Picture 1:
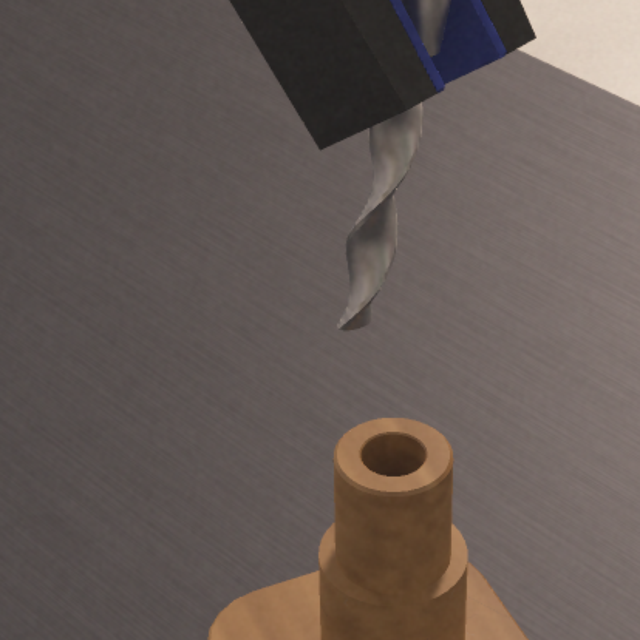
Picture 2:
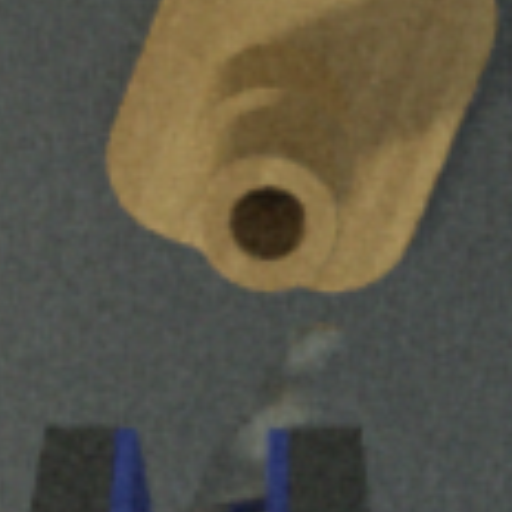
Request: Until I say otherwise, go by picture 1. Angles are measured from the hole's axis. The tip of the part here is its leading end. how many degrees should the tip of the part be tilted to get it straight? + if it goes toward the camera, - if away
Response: -7°

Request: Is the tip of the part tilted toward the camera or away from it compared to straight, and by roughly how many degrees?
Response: Toward the camera, 7°

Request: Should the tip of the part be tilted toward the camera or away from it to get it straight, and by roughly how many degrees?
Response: Away from the camera, 7°

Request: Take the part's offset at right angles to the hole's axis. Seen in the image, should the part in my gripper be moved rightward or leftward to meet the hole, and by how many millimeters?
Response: Rightward, 4.2 mm

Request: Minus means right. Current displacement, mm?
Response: 4.2 mm

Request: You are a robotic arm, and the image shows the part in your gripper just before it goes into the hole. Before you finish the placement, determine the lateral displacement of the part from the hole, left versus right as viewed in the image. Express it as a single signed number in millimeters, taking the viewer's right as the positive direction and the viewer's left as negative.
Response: -4.2 mm

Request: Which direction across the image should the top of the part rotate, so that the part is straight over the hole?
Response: Left

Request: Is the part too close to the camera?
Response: Yes.

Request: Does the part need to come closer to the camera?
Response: No.
